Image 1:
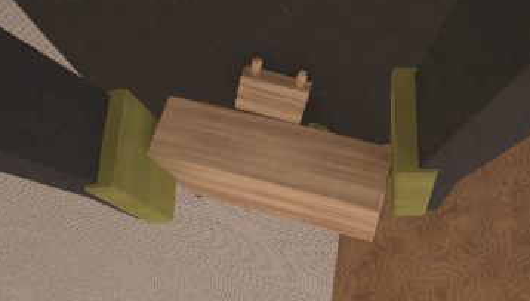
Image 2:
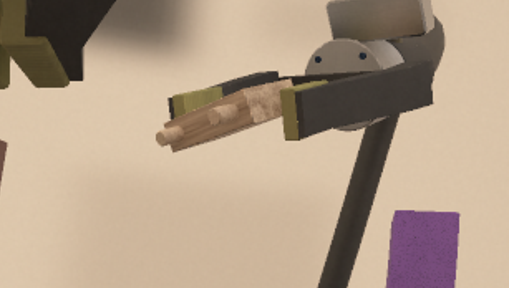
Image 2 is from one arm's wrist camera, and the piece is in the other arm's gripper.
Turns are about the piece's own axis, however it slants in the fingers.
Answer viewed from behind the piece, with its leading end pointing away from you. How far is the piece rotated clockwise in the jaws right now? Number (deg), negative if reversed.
16

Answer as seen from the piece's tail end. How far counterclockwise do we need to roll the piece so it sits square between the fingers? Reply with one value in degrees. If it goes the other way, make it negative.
16

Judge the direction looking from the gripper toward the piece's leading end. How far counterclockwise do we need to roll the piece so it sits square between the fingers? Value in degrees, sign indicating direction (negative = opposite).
16

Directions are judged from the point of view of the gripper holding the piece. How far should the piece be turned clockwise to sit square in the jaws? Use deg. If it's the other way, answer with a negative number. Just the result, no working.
-16
